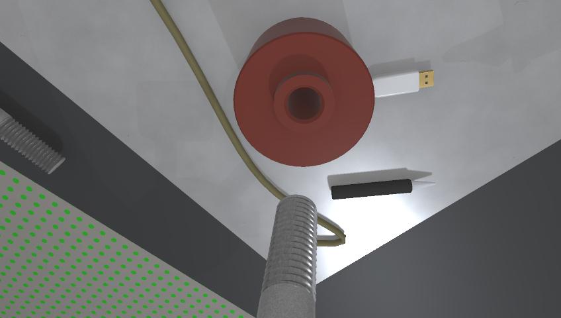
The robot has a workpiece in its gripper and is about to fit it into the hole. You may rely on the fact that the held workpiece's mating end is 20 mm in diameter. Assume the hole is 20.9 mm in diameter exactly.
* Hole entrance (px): (304, 104)
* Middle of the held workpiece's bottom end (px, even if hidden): (296, 210)
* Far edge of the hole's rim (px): (304, 120)
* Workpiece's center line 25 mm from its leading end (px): (293, 247)
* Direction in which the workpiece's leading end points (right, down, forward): [0.10, -0.49, 0.87]
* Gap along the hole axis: 68.2 mm
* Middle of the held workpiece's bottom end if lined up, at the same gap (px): (308, 158)
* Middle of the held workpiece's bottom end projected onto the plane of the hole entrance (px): (295, 146)
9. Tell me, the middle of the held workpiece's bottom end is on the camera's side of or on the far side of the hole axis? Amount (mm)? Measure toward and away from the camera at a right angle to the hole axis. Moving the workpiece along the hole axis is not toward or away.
28.0 mm to the far side
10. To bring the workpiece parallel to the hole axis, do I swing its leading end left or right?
Left
